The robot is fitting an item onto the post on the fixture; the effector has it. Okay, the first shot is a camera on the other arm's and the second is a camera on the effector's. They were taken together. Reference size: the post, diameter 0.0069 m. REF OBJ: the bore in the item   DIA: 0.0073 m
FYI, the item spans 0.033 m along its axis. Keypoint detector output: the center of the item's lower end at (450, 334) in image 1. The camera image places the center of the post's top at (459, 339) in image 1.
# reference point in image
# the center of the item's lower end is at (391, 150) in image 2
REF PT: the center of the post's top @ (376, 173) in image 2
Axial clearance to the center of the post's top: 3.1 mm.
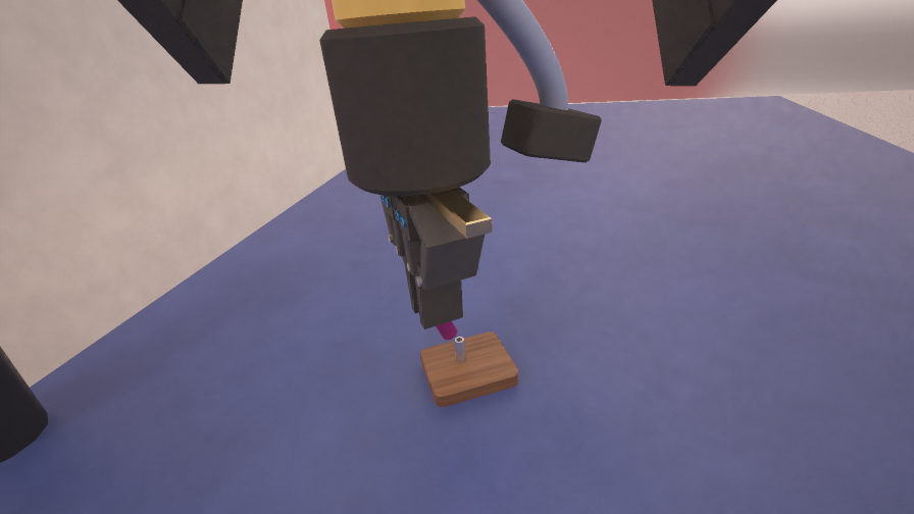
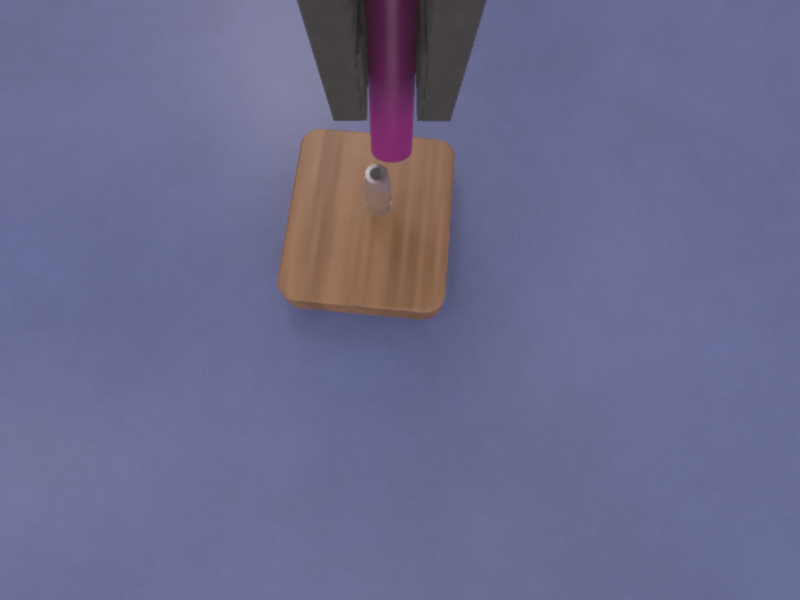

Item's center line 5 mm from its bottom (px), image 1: (446, 328)
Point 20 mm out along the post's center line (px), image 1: (456, 311)
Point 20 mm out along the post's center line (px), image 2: (373, 118)
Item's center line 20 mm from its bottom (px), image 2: (391, 62)
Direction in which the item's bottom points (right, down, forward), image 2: [-0.02, 0.58, 0.81]
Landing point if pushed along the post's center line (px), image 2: (391, 158)
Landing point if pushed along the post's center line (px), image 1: (450, 338)
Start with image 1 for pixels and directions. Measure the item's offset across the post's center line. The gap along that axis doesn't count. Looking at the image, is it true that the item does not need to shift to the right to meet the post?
No
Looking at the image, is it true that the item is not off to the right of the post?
Yes
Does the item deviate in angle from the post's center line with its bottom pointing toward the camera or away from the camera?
Away
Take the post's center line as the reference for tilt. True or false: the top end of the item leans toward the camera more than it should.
True
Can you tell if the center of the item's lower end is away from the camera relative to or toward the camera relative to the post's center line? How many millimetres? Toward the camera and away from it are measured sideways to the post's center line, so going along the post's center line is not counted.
1.9 mm away
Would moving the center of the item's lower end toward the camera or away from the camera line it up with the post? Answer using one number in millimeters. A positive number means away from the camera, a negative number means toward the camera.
-1.9
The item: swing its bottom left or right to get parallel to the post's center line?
Left
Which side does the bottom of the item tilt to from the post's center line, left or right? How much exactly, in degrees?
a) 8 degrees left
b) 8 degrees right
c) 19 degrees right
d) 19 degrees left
c
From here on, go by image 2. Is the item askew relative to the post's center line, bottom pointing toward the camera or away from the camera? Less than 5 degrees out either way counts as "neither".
Toward
